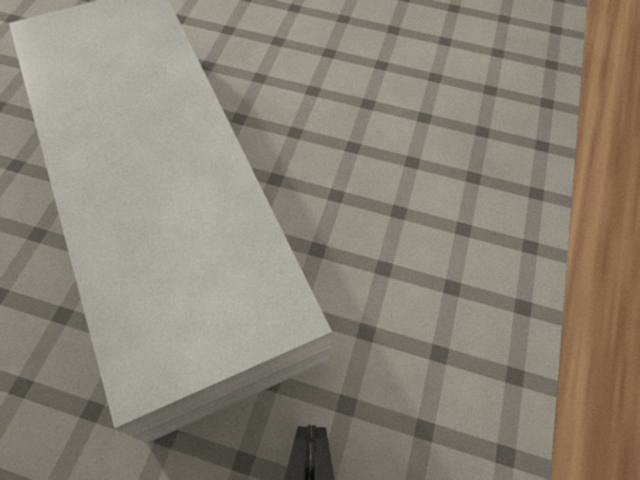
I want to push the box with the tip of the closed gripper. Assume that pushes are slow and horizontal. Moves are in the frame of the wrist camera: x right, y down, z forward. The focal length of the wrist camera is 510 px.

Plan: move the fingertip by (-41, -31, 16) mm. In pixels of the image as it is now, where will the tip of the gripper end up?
(178, 324)

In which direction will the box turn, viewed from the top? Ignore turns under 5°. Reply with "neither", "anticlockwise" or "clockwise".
clockwise

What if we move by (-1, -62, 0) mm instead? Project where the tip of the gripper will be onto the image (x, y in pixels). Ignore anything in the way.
(307, 224)

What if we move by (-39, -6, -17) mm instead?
(152, 447)

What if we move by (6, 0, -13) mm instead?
(334, 466)
